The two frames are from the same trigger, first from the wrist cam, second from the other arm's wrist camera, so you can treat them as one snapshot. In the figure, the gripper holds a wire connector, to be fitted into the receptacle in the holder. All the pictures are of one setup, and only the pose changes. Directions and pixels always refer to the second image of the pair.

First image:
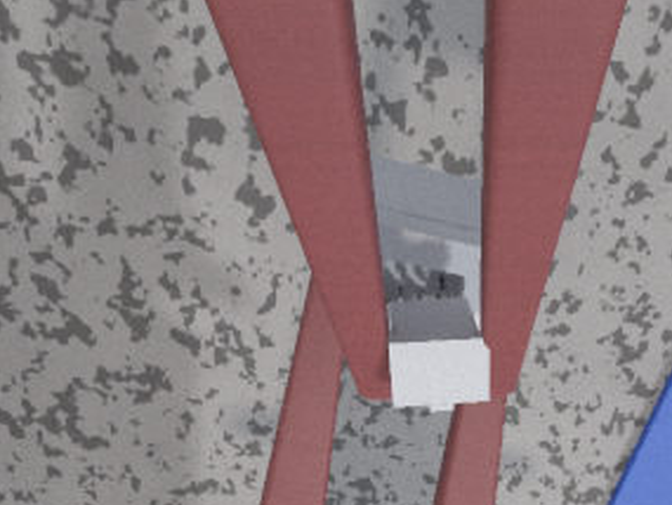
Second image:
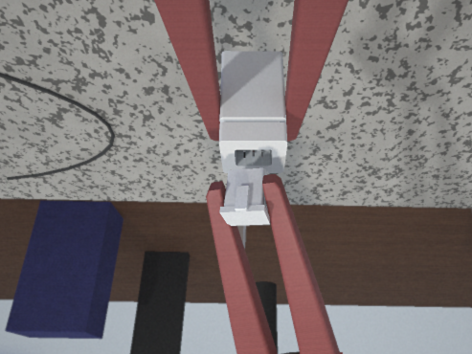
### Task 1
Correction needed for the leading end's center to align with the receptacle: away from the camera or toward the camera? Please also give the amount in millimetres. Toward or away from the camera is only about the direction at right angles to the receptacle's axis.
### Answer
Away, 1.3 mm
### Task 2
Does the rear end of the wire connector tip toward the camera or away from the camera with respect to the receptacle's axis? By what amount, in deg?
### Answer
0°
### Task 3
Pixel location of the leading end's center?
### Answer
(249, 175)

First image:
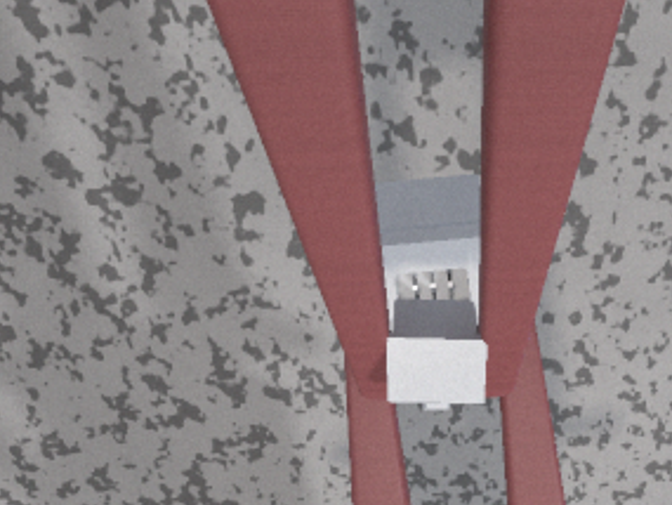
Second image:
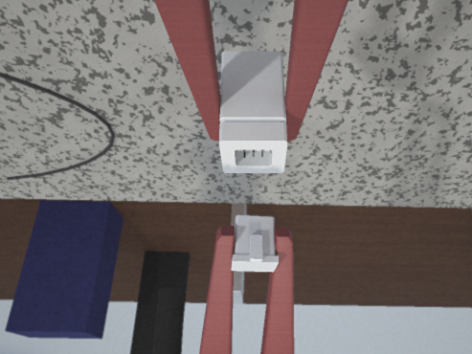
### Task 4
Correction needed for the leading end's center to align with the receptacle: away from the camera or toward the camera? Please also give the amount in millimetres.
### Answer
Toward, 3.4 mm
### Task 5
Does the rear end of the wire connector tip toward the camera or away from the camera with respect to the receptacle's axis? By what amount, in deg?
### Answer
0°
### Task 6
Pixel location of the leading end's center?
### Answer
(253, 221)
